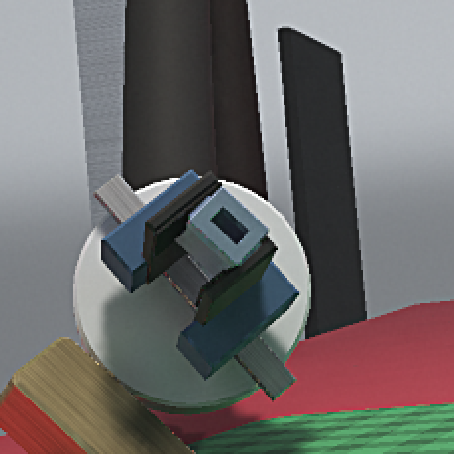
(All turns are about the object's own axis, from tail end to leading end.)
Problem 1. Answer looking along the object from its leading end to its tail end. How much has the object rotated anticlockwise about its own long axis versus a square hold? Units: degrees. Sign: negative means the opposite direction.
7

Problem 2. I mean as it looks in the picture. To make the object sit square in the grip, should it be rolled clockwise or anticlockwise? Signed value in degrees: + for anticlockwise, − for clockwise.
-7

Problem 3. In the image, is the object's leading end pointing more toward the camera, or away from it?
toward
